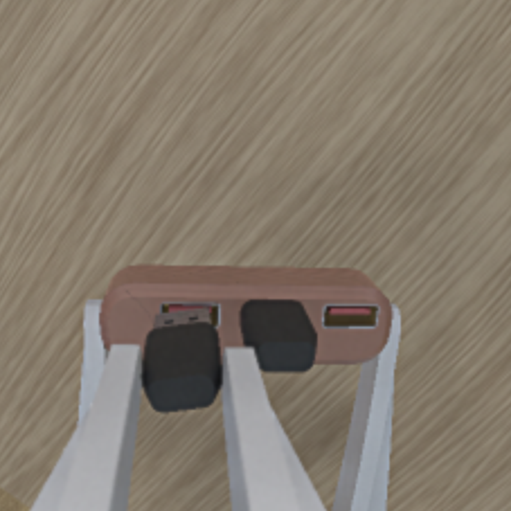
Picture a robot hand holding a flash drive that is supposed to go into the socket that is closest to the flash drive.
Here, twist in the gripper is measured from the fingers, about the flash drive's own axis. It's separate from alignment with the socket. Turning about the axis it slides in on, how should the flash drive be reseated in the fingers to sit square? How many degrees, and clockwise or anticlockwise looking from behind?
10 degrees clockwise

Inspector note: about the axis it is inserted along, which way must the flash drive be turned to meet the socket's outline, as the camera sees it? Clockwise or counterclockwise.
clockwise

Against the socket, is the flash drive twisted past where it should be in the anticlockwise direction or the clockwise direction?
anticlockwise

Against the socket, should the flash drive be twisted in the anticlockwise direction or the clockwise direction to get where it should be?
clockwise

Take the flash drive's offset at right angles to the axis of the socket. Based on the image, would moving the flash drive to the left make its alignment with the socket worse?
Yes

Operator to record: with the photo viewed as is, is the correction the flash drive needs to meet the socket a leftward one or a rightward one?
Rightward

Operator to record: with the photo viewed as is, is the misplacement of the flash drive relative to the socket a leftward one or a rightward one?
Leftward
